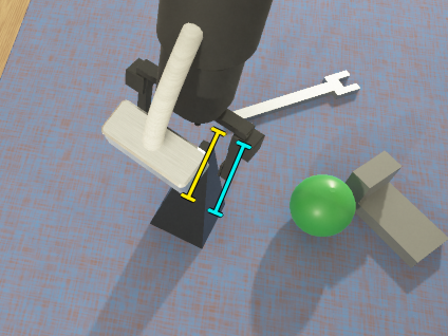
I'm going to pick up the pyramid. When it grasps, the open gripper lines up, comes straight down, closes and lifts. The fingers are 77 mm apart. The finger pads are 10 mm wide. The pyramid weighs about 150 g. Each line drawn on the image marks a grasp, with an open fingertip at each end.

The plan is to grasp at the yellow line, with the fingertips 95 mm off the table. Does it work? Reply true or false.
true
